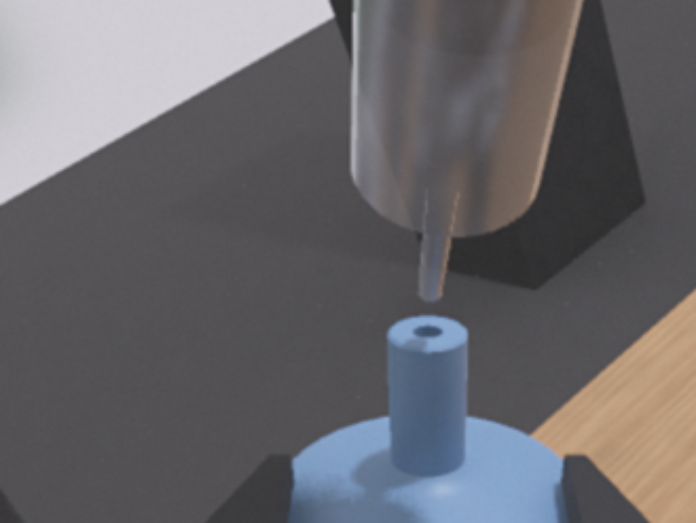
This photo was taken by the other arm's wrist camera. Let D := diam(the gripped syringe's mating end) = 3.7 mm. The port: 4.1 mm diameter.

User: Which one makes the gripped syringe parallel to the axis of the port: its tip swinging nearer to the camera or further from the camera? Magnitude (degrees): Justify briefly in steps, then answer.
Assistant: If it were straight, the gripped syringe would be seen about 67° from end-on
It's seen about 40° from end-on
Its rear end leans 67 - 40 = 27° nearer to the camera, so its tip points further from the camera
Answer: 27 degrees nearer
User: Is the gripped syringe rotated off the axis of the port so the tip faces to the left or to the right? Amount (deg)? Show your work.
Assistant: Tip at (429, 293)
30 mm back along its center line: (453, 107)
If it were straight, that would be at (429, 46)
The difference has a component of 22.2 px to the right
At about 9.23 px/mm, that's 22.2 / 9.23 = 2.4 mm
Its rear end leans asin(2.4 / 30) = 5° that way, so its tip points to the left
Answer: 5 degrees left
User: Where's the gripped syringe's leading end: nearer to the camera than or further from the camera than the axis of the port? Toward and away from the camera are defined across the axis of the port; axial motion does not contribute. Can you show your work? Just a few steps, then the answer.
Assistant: Tip at (429, 293), port at (427, 331)
Gap along the axis ≈ 6.8 mm
Pushed straight in, it lands at (429, 341)
Its miss has a component of 9.5 px nearer to the camera
Scale that way ≈ 3.18 px/mm
Offset = 9.5 / 3.18 = 3.0 mm
Answer: nearer
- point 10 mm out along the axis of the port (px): (427, 261)
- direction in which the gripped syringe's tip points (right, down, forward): [-0.08, 0.52, 0.85]
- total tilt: 28 degrees
